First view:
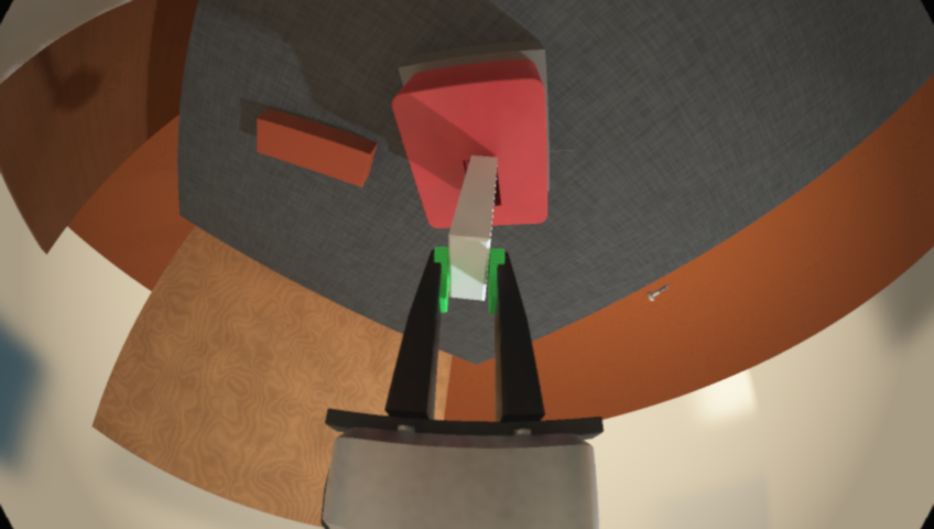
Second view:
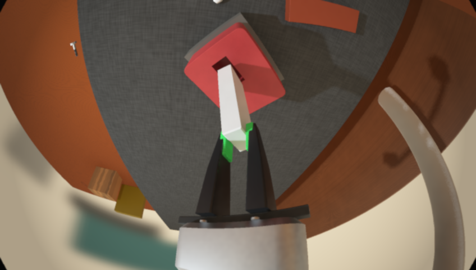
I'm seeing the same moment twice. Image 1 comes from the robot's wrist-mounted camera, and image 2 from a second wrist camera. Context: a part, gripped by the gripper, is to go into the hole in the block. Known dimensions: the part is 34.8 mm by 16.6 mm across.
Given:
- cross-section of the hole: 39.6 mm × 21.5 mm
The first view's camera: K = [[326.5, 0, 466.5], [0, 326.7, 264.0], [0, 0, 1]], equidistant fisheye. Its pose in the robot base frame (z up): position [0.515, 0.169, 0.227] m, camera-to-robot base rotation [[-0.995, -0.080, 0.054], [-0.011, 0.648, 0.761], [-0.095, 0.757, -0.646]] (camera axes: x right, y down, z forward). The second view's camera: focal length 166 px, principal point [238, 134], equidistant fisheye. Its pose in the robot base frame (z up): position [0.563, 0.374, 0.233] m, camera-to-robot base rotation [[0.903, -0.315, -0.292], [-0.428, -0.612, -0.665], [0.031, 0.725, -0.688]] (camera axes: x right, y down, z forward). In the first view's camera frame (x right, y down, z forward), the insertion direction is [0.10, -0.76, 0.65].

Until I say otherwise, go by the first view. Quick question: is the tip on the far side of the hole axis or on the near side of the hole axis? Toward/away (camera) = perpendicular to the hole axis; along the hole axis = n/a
Near side

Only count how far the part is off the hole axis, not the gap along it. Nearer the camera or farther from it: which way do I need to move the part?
Farther from it.

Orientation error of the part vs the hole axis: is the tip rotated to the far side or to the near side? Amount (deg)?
10° to the far side

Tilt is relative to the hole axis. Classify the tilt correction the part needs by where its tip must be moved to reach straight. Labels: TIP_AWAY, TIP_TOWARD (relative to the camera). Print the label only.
TIP_TOWARD

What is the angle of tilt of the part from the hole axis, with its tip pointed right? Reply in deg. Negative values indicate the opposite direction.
2

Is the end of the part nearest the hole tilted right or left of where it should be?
right

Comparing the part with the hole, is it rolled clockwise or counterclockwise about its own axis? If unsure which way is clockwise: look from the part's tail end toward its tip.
Clockwise
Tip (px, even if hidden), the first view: [483, 180]
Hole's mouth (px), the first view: [483, 183]
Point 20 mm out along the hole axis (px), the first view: [481, 202]
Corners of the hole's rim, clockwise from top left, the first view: [462, 160], [495, 157], [501, 205], [471, 207]
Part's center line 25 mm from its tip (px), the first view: [480, 197]
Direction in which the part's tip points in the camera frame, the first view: [0.11, -0.63, 0.77]
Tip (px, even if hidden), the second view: [230, 77]
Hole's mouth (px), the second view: [228, 72]
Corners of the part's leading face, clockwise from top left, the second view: [218, 70], [229, 64], [241, 84], [231, 88]
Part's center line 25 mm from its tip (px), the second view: [232, 90]
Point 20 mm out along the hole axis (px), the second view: [228, 80]
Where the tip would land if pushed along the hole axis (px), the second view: [230, 76]
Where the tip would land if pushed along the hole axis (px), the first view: [483, 177]

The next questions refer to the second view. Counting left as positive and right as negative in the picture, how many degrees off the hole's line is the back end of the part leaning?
-6°

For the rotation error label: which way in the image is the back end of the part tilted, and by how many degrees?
Right, 6°

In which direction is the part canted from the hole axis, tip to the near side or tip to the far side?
Near side
